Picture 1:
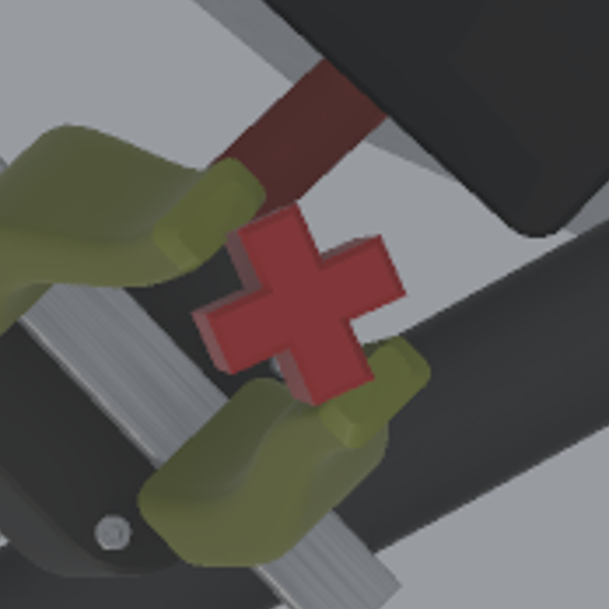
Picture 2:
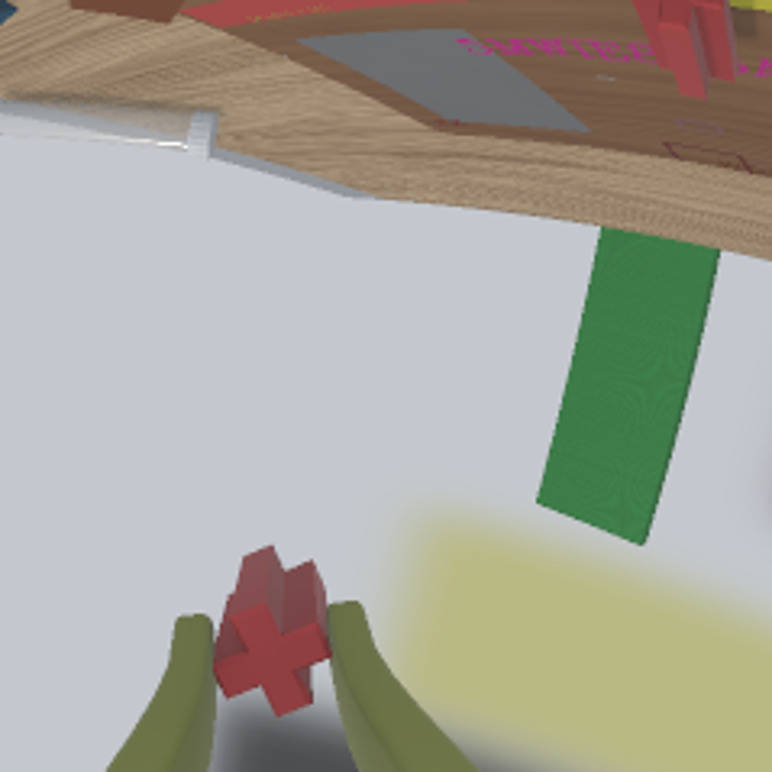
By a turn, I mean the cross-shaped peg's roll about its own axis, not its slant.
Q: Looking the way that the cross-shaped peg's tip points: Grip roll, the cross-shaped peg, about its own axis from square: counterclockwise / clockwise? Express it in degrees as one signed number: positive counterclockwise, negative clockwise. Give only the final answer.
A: +19
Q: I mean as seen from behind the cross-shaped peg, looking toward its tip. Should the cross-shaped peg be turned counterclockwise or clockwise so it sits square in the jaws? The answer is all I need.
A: clockwise
